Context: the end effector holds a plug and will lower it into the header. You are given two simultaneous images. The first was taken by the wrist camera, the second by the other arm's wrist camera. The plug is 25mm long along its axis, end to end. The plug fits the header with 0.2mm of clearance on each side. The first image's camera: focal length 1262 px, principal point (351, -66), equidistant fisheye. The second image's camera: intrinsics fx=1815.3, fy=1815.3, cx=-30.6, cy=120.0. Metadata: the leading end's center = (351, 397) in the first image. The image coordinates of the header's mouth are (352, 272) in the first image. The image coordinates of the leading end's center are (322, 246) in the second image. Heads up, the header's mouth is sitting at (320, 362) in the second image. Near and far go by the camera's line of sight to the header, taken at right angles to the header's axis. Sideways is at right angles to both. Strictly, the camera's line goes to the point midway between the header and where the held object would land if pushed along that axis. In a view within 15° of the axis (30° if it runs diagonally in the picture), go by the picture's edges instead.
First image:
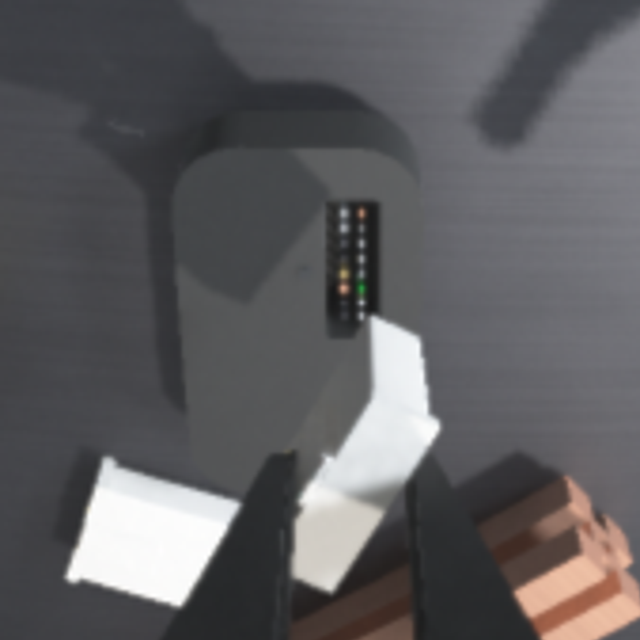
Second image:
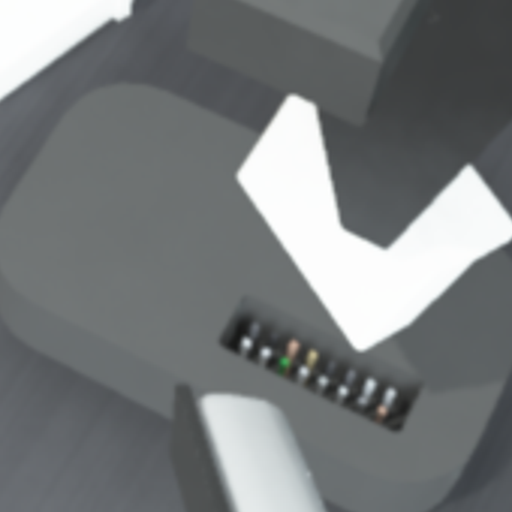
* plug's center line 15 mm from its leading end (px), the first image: (351, 454)
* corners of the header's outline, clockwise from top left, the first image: (324, 200), (381, 200), (379, 339), (325, 339)
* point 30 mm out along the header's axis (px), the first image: (352, 400)
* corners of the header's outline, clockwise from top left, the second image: (244, 292), (425, 380), (399, 435), (215, 344)
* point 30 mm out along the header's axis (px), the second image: (362, 239)
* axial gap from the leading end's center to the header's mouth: 24.7 mm
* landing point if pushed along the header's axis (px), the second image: (292, 346)
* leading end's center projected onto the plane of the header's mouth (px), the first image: (351, 293)
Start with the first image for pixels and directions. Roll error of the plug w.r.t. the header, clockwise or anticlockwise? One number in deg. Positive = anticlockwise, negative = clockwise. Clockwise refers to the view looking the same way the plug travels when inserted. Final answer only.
-28
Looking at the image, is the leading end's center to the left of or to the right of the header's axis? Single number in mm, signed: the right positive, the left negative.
-0.2
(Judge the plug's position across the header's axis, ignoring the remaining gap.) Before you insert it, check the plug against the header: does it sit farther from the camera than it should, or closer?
Farther
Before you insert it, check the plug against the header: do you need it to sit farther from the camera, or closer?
Closer
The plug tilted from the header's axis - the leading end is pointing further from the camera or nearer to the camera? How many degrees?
11° further
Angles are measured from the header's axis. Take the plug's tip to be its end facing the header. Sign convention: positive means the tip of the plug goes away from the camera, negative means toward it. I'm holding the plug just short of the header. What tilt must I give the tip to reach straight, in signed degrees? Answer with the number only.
-11
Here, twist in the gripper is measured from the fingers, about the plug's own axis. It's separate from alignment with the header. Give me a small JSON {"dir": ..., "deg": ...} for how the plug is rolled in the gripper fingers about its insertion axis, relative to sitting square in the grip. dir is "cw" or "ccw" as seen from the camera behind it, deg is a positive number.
{"dir": "cw", "deg": 28}
